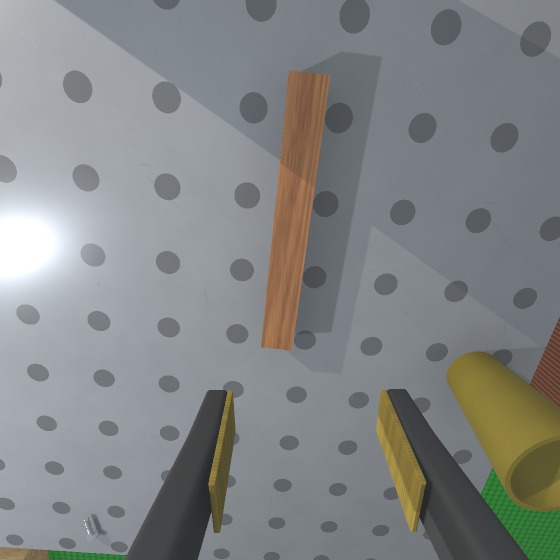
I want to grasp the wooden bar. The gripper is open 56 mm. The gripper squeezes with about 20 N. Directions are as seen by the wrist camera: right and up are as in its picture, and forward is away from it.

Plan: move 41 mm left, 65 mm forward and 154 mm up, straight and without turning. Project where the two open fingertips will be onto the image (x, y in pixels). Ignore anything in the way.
[179, 101] and [275, 100]

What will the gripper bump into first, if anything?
Nothing

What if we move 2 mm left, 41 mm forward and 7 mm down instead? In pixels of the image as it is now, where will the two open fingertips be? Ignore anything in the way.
[241, 394] and [352, 393]

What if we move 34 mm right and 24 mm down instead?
[321, 472] and [465, 471]

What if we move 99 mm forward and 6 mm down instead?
[253, 363] and [336, 363]

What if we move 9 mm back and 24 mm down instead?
[231, 485] and [385, 484]
